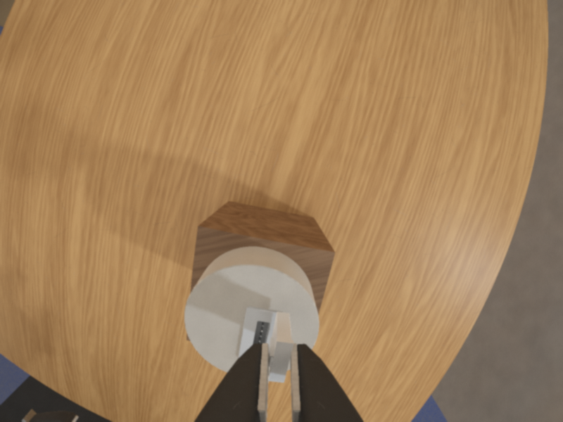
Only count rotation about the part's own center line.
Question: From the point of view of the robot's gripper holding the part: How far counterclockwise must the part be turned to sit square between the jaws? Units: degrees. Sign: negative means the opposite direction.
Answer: 10
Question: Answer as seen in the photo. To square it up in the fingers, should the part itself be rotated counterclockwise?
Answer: yes
